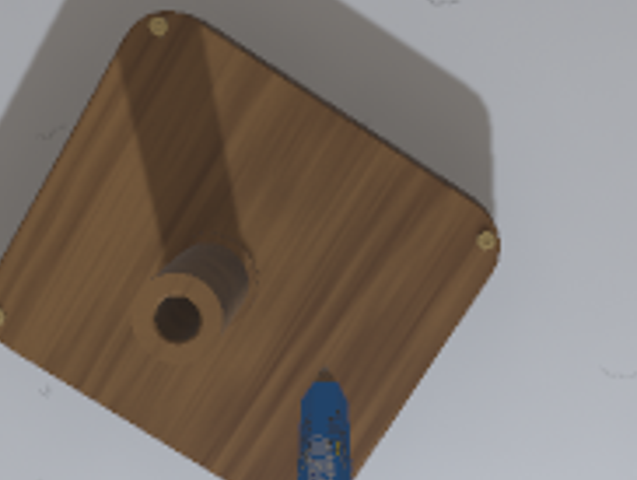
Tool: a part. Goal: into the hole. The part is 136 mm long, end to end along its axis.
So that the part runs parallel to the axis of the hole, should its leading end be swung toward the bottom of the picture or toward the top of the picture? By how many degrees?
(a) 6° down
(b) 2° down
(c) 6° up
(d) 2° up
a
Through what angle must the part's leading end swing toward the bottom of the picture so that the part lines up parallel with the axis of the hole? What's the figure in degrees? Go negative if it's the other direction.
+6
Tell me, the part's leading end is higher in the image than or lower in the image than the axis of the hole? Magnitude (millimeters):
8.5 mm lower
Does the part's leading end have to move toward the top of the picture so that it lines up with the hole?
Yes
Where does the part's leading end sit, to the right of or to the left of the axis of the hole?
Right
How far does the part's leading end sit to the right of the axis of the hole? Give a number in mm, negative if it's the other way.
+29.0
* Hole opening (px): (177, 318)
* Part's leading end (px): (324, 368)
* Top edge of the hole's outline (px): (176, 295)
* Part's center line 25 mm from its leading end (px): (324, 413)
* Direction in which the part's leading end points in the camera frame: [-0.01, -0.38, 0.92]
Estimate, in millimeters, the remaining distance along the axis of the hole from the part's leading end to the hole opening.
Can't tell exactly when looking along the axis: about 0 to 12 mm. A look from the side would help.
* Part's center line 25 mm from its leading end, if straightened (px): (316, 399)
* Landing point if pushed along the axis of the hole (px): (326, 363)
